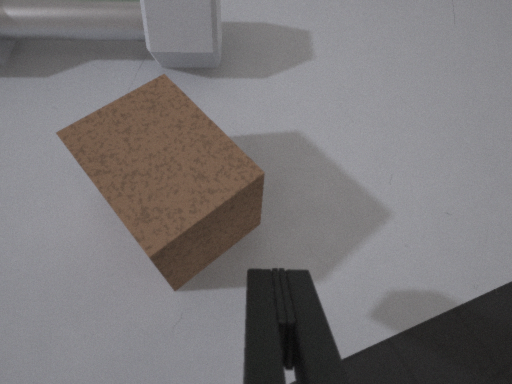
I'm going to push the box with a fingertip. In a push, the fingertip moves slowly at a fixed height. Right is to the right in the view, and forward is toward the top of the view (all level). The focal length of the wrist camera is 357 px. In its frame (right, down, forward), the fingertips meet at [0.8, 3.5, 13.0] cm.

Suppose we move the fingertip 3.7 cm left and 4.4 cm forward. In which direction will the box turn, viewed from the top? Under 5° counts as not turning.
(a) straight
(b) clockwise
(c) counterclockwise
a
